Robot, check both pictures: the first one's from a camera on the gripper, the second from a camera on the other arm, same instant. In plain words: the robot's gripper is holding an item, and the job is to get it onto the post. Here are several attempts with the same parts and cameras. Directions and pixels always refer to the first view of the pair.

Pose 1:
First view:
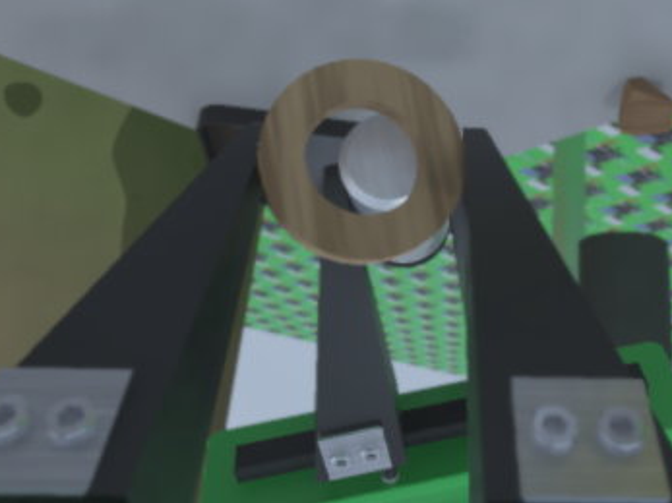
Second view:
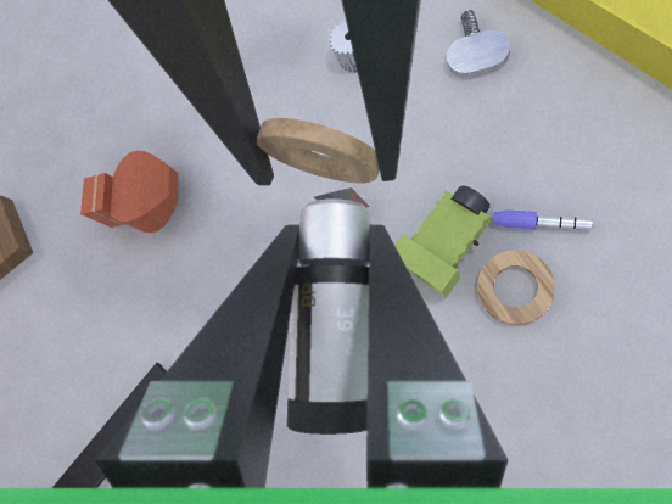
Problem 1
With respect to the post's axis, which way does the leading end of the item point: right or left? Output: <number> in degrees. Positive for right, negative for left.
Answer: -14

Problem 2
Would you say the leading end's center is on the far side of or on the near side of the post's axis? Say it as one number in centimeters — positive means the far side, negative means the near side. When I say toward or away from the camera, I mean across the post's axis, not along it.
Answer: -0.4

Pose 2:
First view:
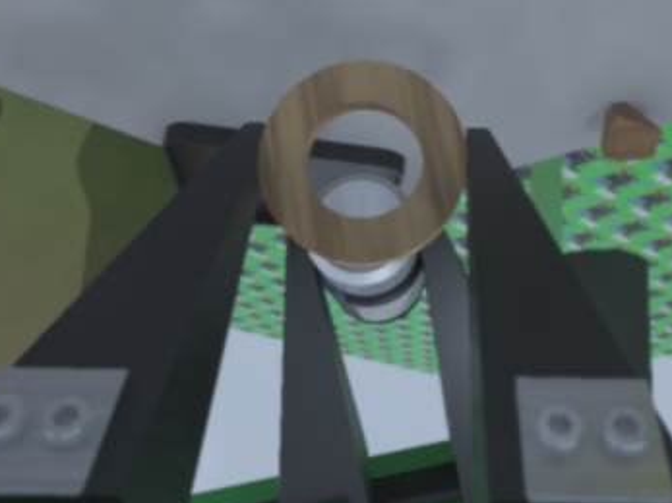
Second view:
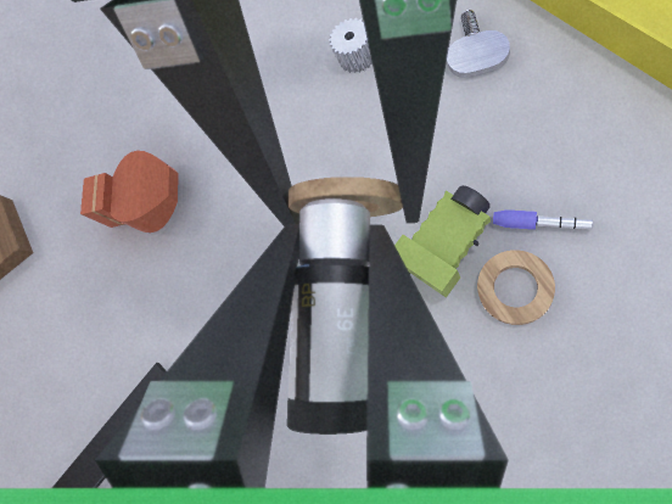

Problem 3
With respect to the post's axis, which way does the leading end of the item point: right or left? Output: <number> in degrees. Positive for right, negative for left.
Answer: 0

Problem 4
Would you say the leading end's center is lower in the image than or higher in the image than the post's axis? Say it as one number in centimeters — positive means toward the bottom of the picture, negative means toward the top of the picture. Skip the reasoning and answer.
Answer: -1.2

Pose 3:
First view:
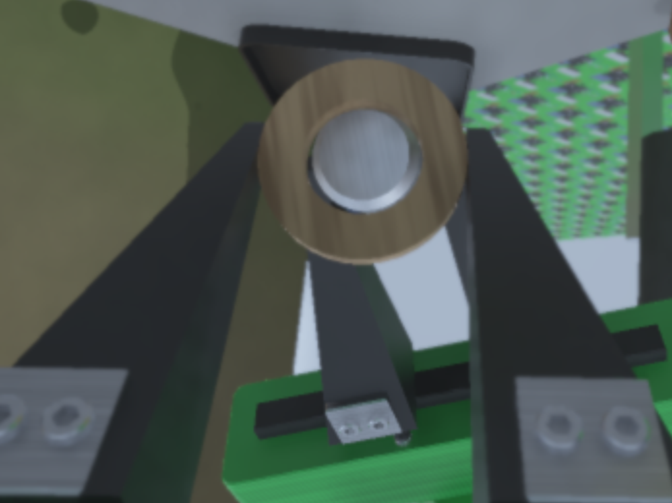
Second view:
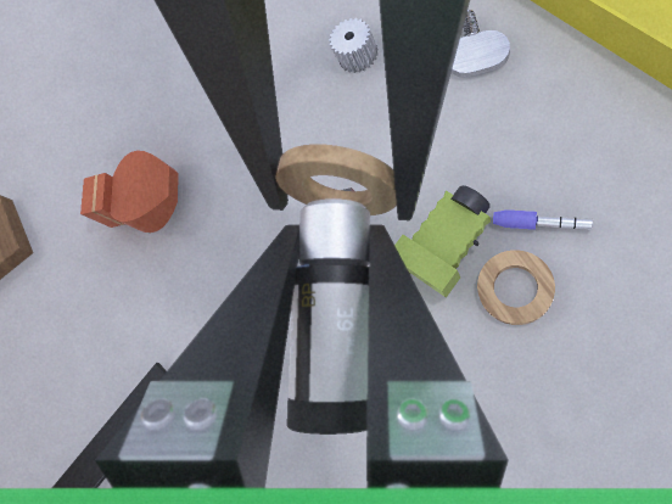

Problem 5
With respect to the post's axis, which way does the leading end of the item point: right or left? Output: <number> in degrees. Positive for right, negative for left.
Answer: -8

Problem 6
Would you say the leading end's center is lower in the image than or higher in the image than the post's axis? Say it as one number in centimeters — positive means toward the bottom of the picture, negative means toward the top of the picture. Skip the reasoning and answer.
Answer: 0.2
